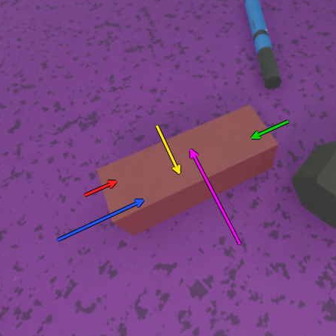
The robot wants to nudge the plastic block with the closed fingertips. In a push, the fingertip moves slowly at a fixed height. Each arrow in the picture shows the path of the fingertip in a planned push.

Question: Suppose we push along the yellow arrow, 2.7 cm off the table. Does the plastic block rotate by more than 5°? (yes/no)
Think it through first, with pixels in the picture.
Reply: The push goes from (157, 126) to (178, 172).
In the picture, it goes mostly down.
The center of mass is at (192, 168). Projected to the push's height, it's at (190, 162).
The push's line passes left of the center of mass.
Pushing down, left of the center of mass, turns it counterclockwise.
Answer: yes
